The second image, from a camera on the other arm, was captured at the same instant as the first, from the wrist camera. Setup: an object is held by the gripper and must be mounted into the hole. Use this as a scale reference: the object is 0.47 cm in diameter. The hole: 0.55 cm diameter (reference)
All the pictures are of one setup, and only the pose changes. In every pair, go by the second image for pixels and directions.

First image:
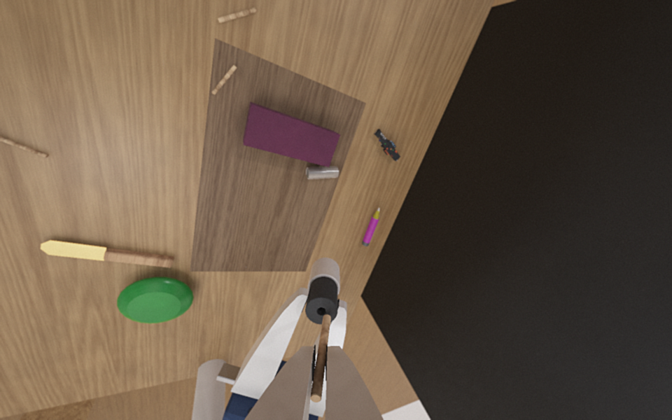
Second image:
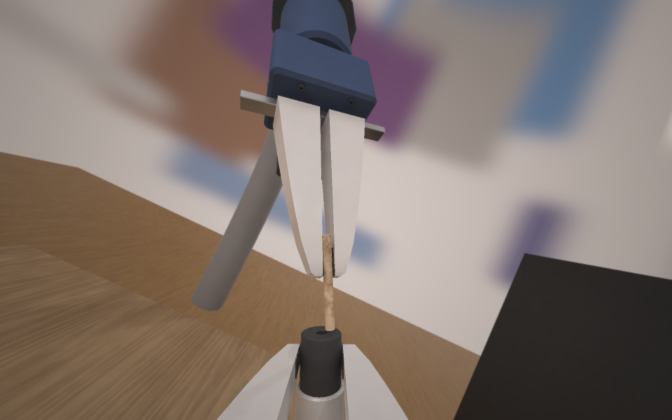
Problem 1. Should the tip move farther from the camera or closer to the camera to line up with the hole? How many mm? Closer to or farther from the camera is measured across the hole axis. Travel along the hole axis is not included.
2 mm farther

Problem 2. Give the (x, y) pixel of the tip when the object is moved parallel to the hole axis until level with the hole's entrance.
(329, 333)

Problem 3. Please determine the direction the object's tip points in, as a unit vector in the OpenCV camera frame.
[0.04, 0.99, -0.16]

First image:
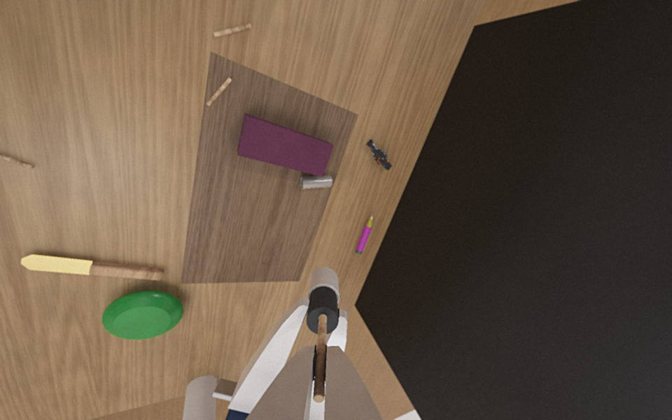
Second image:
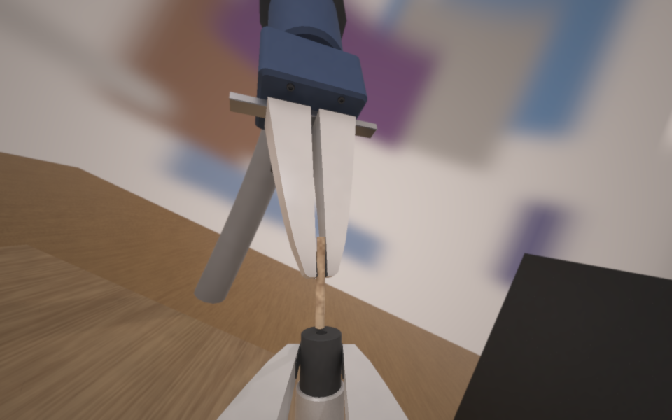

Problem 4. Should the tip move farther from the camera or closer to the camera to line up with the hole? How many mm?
4 mm closer

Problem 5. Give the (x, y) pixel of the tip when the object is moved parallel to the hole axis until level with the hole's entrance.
(319, 329)

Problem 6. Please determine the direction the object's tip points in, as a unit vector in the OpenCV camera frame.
[-0.01, 0.99, -0.14]

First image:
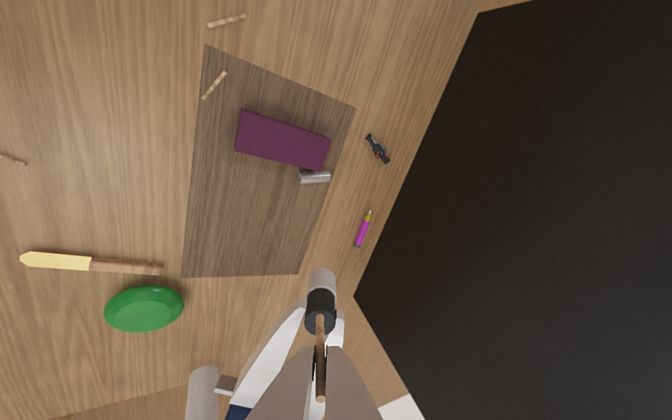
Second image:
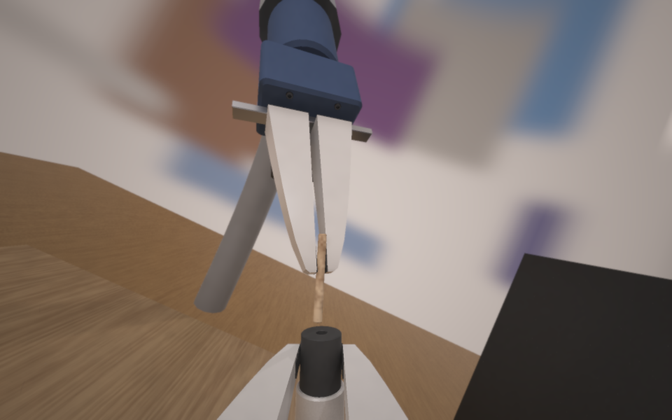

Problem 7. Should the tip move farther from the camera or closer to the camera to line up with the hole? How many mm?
7 mm closer

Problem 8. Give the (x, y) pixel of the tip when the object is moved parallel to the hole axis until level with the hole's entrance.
(317, 327)

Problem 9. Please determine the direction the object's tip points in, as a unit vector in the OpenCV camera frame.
[-0.05, 0.98, -0.18]
